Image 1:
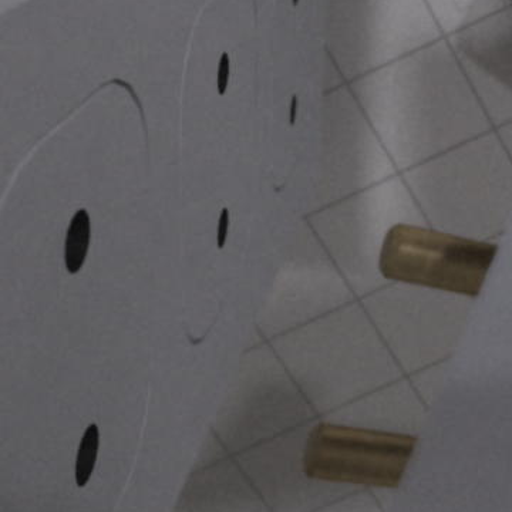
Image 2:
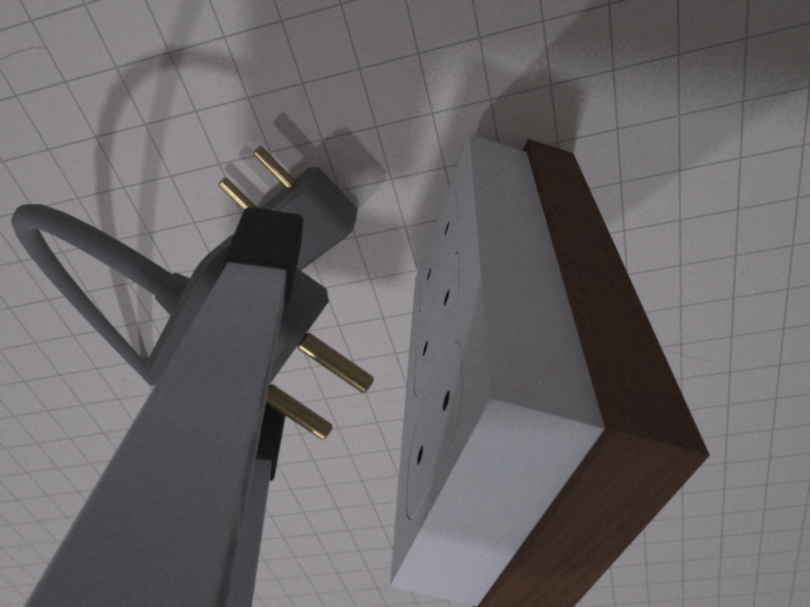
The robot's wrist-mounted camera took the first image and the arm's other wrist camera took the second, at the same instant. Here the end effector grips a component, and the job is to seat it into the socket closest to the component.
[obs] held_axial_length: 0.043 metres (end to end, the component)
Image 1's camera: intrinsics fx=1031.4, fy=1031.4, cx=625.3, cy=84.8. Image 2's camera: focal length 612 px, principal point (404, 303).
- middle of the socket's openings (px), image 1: (82, 351)
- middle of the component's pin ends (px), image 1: (346, 351)
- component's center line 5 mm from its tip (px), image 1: (407, 362)
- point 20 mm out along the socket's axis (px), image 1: (348, 364)
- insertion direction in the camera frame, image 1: [-0.99, -0.08, -0.13]
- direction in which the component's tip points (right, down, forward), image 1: [-0.88, -0.27, -0.40]
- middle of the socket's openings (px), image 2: (432, 428)
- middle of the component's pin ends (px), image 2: (348, 410)
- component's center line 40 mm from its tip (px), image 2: (199, 308)
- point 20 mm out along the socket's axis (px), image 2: (348, 407)
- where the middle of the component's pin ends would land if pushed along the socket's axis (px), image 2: (431, 431)
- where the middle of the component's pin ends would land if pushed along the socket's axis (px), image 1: (82, 339)
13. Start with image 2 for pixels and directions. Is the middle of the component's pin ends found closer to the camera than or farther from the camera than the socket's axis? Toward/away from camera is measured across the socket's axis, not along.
farther
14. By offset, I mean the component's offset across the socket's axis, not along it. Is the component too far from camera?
Yes
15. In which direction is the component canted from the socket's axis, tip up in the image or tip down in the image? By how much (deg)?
down, 19.4°
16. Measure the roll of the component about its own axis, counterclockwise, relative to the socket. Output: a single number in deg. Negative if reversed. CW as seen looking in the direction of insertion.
0.0
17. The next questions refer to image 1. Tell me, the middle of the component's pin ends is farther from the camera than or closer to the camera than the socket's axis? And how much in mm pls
closer, 0.5 mm
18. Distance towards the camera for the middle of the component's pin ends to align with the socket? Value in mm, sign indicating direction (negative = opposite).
-0.5
